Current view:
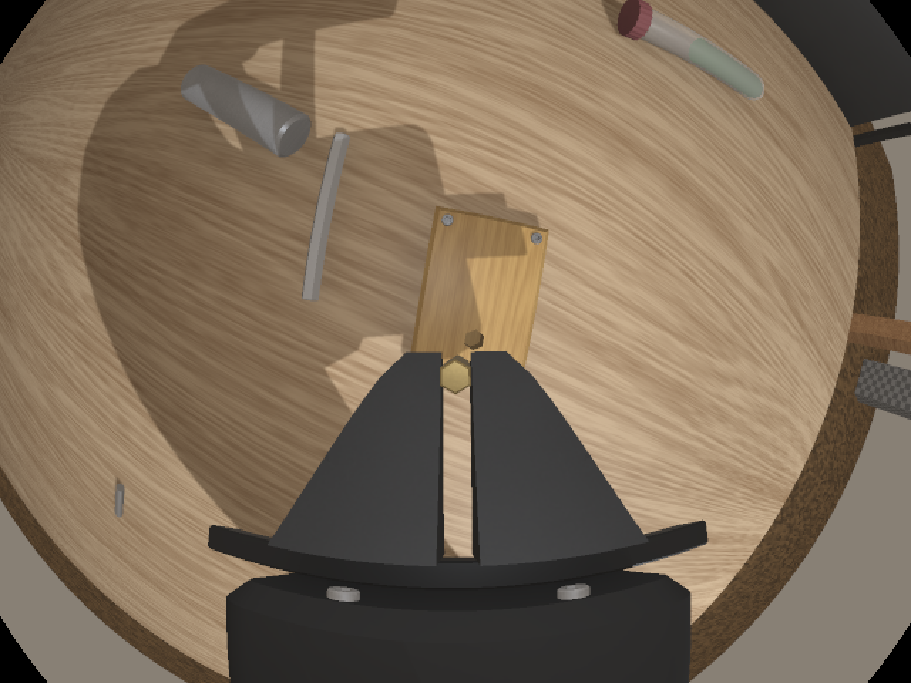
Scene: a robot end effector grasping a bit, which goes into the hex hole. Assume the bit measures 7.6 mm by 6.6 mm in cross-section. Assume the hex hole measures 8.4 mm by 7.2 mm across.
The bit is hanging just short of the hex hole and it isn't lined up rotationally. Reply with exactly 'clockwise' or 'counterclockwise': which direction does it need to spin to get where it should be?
clockwise
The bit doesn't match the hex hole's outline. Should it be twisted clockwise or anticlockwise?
clockwise
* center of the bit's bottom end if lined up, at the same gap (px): (484, 351)
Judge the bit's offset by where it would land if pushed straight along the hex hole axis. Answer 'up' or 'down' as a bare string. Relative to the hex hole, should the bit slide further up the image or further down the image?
up
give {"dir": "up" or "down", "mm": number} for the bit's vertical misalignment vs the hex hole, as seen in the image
{"dir": "down", "mm": 5}
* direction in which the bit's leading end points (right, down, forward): [0.02, 0.01, 1.00]
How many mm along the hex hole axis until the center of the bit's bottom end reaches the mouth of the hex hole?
Can't tell exactly when looking along the axis: probably 20 to 34 mm. A side view would help.
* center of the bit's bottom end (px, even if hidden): (458, 366)
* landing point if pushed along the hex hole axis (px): (452, 352)
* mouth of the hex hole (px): (474, 339)
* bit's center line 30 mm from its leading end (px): (455, 375)
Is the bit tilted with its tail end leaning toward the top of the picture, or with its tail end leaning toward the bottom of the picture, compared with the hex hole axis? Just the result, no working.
up
